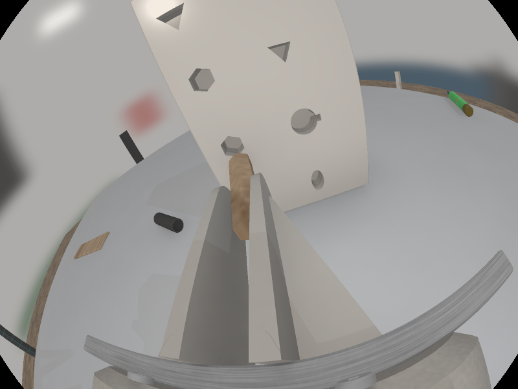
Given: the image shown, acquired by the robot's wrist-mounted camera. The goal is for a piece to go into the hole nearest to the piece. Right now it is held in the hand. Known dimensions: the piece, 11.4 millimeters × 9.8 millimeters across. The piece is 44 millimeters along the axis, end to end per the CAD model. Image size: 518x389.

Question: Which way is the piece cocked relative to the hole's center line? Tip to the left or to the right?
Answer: left
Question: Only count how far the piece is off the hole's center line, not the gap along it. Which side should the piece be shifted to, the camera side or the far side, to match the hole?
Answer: The camera side, 7 mm.
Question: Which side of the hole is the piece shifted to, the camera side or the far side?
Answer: The far side, 7 mm.
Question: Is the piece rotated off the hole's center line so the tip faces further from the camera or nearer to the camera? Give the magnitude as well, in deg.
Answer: nearer, 1°
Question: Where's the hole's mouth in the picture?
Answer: [232, 146]
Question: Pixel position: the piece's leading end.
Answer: [240, 162]
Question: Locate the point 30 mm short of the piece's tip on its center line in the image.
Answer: [246, 200]
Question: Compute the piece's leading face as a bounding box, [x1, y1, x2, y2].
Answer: [229, 152, 250, 171]
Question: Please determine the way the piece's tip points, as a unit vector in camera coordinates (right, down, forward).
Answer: [-0.16, -0.62, 0.77]
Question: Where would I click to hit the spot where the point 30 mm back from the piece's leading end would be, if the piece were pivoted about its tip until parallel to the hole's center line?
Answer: [238, 199]
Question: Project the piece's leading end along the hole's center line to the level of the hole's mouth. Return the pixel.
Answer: [240, 161]
